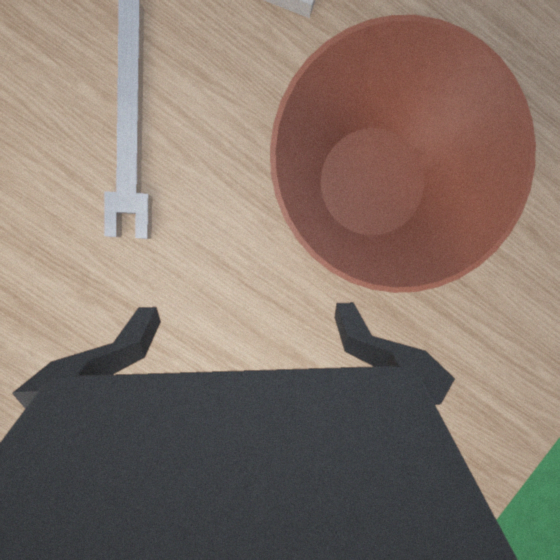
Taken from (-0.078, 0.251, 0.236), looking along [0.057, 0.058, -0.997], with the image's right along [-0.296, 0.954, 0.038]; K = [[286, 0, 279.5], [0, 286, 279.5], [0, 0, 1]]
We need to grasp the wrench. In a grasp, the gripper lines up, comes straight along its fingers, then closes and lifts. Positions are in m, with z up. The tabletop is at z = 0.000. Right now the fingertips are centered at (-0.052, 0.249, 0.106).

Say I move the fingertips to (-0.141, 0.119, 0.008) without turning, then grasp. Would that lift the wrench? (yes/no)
yes

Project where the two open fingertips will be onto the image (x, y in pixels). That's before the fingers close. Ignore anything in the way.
(72, 128) and (180, 128)

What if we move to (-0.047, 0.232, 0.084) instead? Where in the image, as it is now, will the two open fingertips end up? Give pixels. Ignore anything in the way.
(140, 306) and (292, 303)

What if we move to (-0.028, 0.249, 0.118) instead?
(132, 375) and (324, 369)
